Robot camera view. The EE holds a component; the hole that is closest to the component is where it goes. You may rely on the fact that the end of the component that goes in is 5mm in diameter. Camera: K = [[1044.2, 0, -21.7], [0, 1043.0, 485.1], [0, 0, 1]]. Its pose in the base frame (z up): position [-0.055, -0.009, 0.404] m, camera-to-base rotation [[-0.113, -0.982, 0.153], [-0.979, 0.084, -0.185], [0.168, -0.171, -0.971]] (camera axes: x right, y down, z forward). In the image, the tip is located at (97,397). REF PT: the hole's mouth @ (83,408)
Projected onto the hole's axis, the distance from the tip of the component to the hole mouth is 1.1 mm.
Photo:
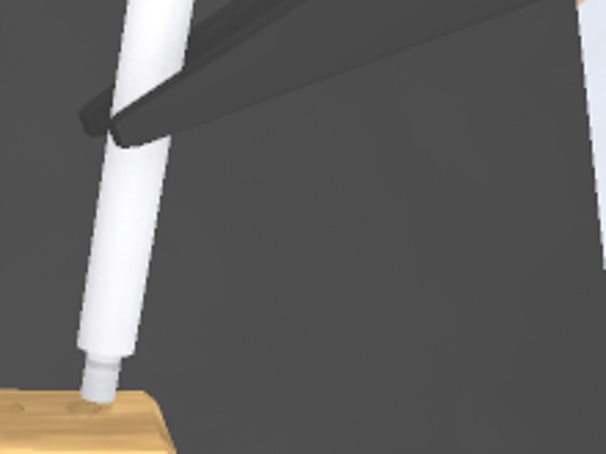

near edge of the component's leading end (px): (97,402)
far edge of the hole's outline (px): (83,401)
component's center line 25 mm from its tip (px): (124,226)
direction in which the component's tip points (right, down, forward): [-0.11, 0.92, 0.37]
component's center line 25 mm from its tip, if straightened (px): (106,226)
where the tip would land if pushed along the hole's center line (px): (97,404)
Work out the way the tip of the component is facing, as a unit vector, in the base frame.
[-0.83, 0.12, -0.54]
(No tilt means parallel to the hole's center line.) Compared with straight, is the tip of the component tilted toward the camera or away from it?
The tip is tilted 4° toward the camera.
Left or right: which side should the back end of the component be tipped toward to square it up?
Left
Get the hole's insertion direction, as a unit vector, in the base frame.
[-0.82, 0.00, -0.57]
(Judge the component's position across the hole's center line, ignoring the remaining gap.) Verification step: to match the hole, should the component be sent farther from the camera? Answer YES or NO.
NO
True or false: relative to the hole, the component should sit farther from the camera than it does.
False
